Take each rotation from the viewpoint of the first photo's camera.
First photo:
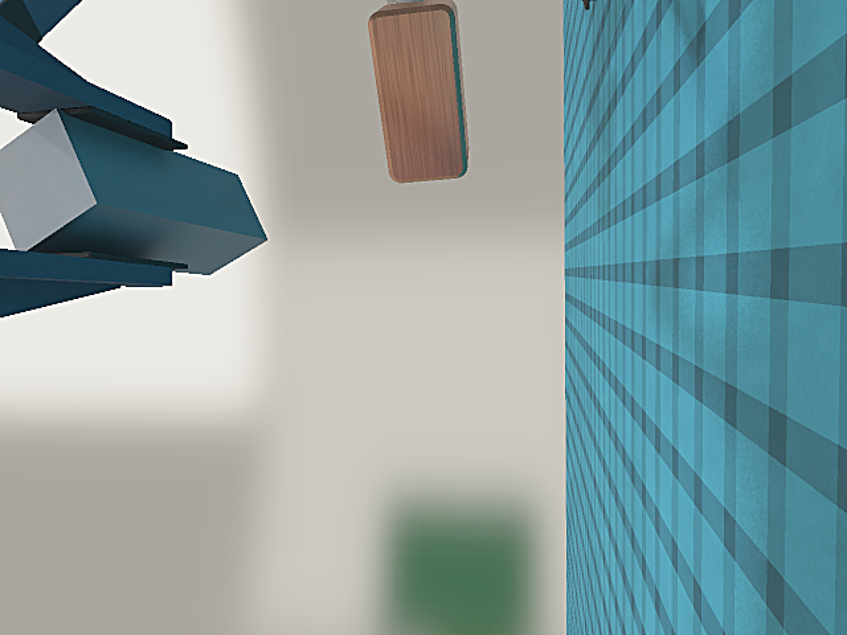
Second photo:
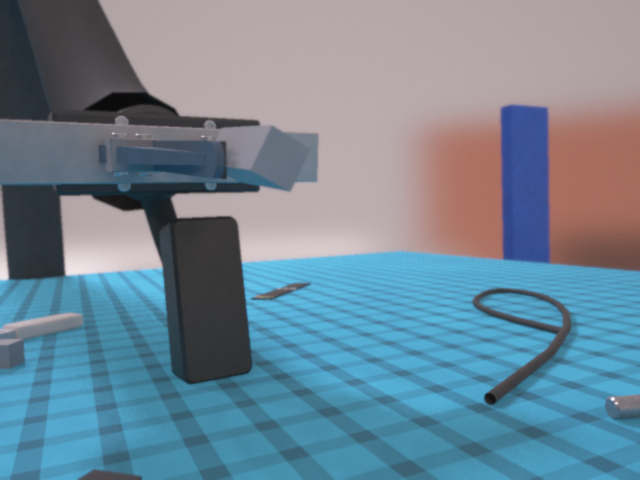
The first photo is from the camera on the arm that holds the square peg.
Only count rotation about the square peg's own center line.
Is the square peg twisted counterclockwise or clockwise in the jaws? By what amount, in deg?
Counterclockwise, 27°
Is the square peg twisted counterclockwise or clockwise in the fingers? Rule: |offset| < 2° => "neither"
Counterclockwise
